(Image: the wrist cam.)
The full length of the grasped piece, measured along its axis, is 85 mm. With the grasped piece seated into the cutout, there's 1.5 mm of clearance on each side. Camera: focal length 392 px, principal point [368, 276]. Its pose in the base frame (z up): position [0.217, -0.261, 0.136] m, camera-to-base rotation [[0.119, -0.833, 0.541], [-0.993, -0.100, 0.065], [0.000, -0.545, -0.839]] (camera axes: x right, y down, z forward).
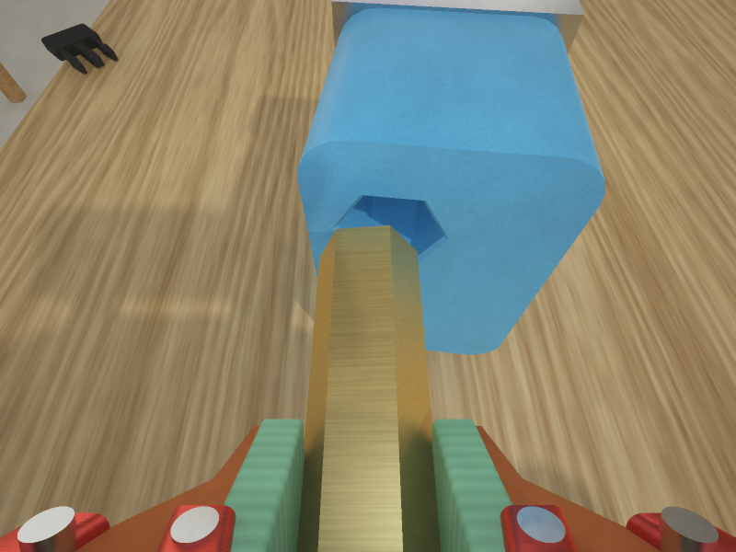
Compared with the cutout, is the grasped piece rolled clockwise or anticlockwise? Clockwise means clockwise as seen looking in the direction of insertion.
anticlockwise

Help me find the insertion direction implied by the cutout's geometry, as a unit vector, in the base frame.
[1.00, 0.00, 0.00]

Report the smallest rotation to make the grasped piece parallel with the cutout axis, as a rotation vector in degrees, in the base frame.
[0, 0, -7]

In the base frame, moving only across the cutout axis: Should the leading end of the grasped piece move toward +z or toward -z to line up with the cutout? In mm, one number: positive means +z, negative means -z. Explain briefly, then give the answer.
Move to the right ≈ 4.3 mm, along [0.00, -1.00, -0.06]
Move away from the viewer ≈ 1.6 mm, along [0.00, 0.06, -1.00]
z: 4.3 × -0.06 + 1.6 × -1.0 = -1.9 mm
Answer: -1.9

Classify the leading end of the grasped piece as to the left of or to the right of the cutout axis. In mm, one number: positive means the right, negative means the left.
-4.3

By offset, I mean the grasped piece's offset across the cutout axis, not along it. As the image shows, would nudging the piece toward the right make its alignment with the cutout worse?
No

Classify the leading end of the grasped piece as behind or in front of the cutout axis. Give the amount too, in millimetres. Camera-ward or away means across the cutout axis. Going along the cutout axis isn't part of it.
in front, 1.6 mm

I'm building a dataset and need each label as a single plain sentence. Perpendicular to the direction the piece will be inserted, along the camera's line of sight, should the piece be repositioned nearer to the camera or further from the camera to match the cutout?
It should be repositioned further from the camera.
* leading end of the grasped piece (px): [367, 254]
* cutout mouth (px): [390, 234]
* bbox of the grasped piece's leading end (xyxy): [321, 225, 414, 278]
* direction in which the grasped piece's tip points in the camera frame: [0.00, -0.84, 0.54]
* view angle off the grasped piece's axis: 54°
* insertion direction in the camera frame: [0.12, -0.83, 0.54]
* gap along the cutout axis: 7.8 mm
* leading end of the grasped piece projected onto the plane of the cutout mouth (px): [371, 227]
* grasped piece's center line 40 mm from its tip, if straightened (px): [338, 453]
